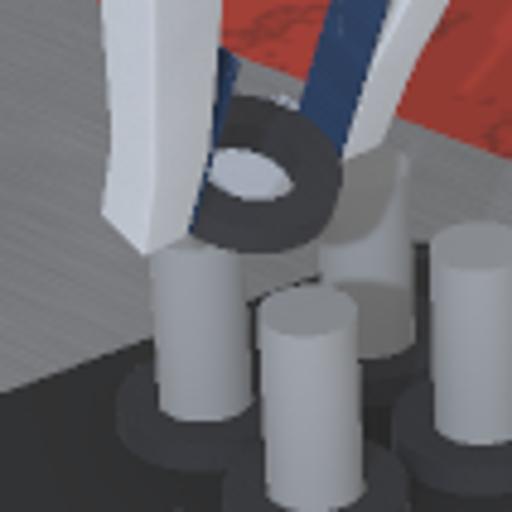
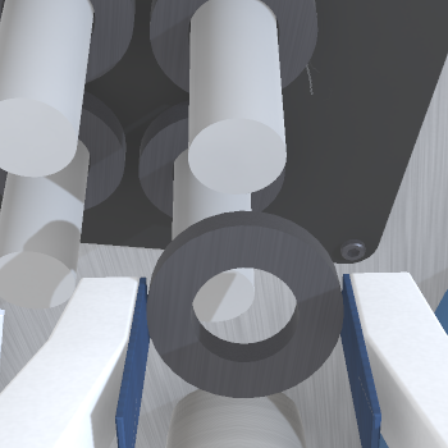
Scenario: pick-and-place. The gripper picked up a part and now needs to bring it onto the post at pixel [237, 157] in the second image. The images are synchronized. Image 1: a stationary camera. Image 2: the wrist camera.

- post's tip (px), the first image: (306, 310)
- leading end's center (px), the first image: (242, 186)
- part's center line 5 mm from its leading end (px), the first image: (248, 163)
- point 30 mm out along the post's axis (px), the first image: (298, 135)
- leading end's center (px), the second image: (244, 298)
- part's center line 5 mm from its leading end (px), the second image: (244, 315)
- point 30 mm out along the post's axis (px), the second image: (241, 312)
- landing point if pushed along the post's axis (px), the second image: (241, 219)
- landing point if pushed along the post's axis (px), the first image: (247, 281)
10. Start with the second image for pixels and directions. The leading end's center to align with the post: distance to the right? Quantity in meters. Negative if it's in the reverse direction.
-0.0004
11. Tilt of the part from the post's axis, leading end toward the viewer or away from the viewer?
away
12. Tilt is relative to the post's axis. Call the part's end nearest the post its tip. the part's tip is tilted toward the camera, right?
no
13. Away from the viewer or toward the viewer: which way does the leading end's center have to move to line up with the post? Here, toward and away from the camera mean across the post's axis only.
toward
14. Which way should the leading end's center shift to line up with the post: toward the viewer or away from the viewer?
toward
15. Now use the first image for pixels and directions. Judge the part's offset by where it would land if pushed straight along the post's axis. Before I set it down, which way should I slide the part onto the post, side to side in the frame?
Right
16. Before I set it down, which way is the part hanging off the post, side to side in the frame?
Left
